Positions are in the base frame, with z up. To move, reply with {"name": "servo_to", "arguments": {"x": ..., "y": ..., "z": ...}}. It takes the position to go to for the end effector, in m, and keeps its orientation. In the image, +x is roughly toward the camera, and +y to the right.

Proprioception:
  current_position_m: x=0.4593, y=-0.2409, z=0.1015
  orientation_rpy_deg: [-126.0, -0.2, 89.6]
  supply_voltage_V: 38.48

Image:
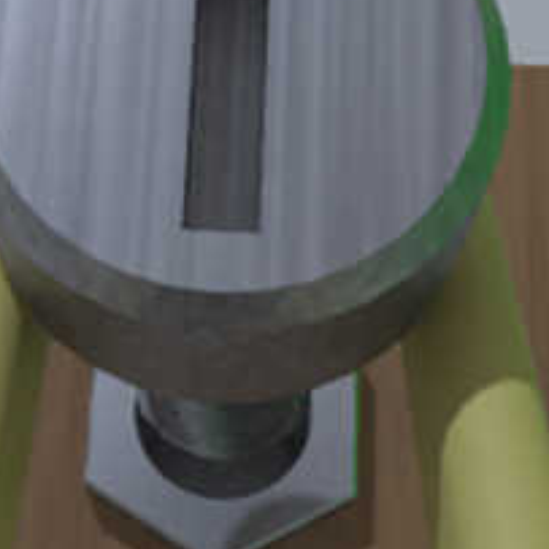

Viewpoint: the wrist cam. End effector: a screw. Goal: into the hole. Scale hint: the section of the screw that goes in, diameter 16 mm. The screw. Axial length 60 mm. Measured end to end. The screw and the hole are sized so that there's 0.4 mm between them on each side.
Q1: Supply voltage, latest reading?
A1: 38.48 V
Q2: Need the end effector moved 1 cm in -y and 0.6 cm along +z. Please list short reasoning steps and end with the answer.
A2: Now at x=0.4593, y=-0.2409, z=0.1015
Move by x=0.0000, y=-0.0100, z=0.0060
x: 0.4593 + 0.0000 = 0.4593
y: -0.2409 - 0.0100 = -0.2509
z: 0.1015 + 0.0060 = 0.1075
Final answer: {"name": "servo_to", "arguments": {"x": 0.4593, "y": -0.2509, "z": 0.1075}}
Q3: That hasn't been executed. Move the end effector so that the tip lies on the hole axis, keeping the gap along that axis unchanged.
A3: {"name": "servo_to", "arguments": {"x": 0.4593, "y": -0.2409, "z": 0.1015}}
